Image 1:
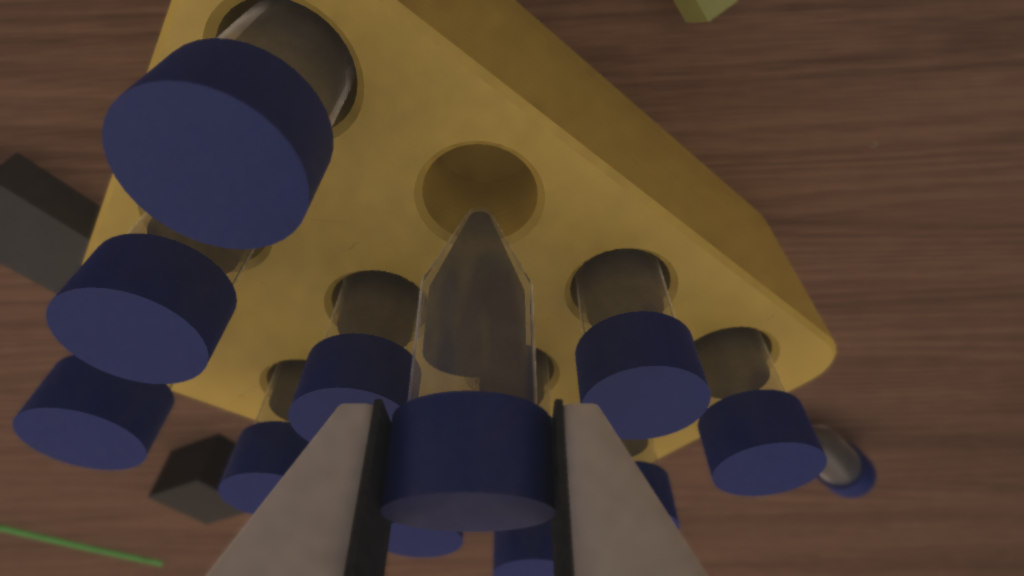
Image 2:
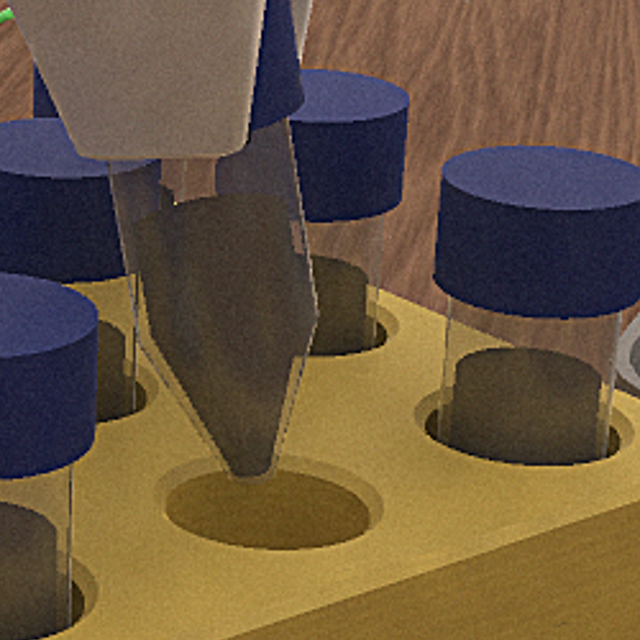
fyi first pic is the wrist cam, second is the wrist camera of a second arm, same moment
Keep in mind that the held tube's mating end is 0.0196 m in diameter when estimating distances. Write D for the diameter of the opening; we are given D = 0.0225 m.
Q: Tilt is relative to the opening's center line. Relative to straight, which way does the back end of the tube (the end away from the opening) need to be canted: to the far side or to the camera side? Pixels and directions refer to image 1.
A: Camera side

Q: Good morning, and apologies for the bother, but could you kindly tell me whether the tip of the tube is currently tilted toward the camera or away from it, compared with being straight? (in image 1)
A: Toward

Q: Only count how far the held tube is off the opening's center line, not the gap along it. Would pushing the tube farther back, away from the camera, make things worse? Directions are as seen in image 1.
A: Yes

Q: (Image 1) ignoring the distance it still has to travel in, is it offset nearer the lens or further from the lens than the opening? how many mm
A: further from the lens, 1.8 mm
